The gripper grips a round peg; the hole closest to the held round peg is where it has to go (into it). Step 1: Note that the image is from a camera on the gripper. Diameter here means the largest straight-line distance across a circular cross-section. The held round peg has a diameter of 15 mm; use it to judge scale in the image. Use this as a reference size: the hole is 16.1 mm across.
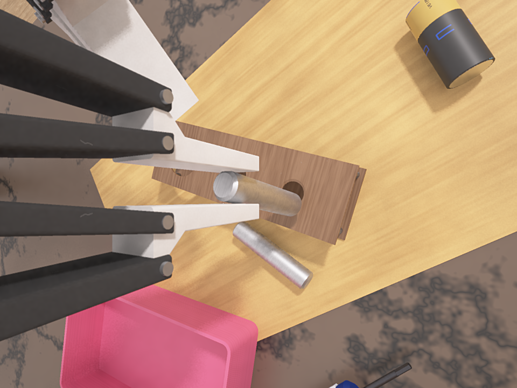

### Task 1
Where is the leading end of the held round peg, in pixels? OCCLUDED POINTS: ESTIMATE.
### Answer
(291, 204)

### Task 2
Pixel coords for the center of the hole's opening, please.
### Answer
(291, 193)

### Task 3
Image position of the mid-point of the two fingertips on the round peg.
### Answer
(239, 188)

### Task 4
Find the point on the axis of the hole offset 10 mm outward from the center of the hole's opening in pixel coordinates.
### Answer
(286, 192)

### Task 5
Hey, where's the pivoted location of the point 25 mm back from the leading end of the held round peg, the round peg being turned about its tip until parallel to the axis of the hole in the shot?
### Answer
(276, 205)

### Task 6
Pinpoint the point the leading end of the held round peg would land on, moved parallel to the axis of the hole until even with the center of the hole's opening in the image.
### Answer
(297, 204)

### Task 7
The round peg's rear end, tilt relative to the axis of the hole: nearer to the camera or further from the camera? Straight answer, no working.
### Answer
further

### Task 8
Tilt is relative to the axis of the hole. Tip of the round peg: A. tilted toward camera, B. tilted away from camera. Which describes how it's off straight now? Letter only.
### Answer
A

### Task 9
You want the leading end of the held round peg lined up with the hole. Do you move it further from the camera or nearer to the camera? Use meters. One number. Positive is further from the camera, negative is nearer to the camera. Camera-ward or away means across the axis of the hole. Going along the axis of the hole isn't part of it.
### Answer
+0.0040

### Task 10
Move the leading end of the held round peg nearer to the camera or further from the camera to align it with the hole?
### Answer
further

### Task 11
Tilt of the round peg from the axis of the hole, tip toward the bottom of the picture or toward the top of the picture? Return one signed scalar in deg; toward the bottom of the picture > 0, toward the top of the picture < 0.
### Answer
+8.4

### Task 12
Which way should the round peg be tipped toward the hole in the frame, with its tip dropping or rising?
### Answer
rising
